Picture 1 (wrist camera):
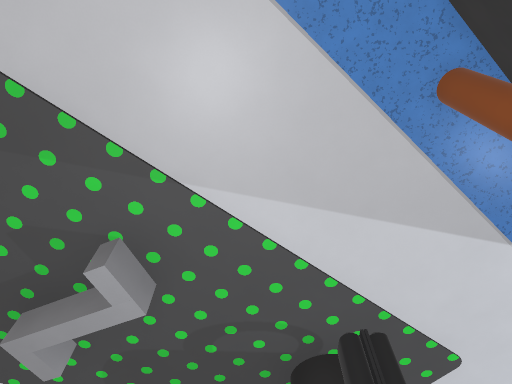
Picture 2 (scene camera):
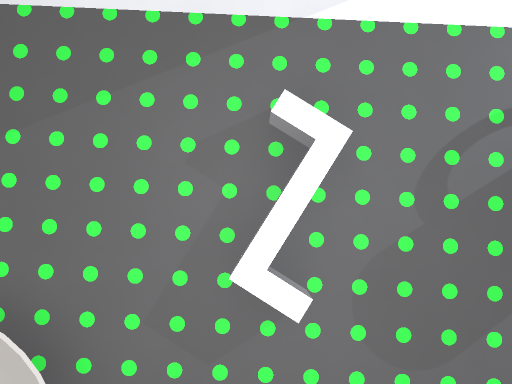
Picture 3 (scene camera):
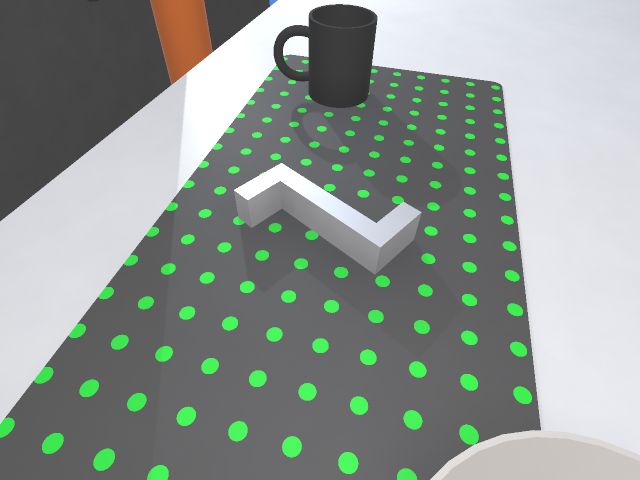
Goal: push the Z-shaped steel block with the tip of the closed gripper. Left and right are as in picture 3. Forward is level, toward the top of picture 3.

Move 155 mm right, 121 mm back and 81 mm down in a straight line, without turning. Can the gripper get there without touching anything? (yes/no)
yes
